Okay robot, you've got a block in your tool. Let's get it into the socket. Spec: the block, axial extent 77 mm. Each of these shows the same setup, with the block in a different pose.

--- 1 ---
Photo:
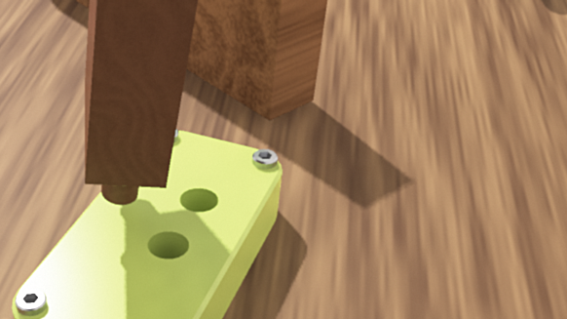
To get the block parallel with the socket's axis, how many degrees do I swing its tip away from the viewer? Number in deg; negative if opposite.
-3

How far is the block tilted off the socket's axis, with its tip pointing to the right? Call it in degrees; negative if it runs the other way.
-8

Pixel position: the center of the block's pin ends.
(118, 168)

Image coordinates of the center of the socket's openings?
(184, 221)

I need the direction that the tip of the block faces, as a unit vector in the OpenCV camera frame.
[-0.12, 0.69, 0.71]

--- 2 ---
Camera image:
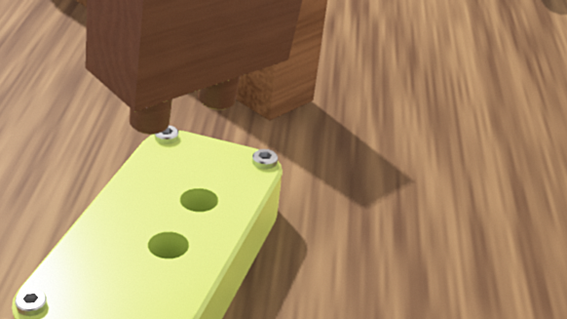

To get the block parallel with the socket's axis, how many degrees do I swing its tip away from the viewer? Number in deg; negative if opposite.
-2

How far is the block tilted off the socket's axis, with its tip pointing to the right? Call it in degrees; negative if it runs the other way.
-6

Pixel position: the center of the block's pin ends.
(183, 112)

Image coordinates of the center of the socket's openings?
(184, 221)

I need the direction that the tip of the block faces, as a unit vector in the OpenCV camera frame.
[-0.09, 0.70, 0.71]

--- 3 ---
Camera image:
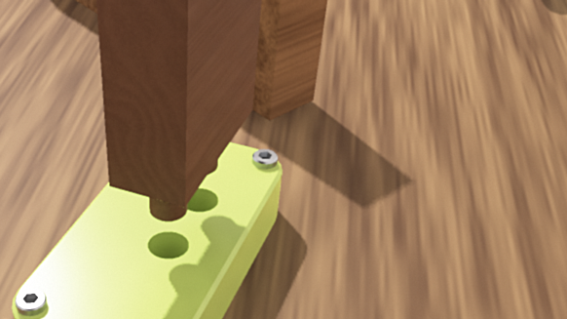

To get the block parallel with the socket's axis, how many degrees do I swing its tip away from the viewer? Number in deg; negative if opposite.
0

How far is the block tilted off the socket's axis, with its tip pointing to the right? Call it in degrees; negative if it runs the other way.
0

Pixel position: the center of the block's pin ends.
(184, 188)

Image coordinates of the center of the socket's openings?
(184, 221)

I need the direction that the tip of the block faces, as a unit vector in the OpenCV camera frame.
[0.01, 0.73, 0.68]
